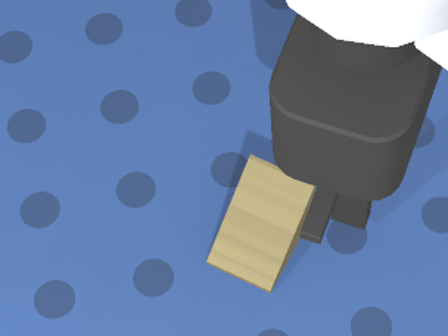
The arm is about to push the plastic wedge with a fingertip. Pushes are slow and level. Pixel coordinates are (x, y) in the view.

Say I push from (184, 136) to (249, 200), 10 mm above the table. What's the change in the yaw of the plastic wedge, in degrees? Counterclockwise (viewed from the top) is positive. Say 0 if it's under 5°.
0
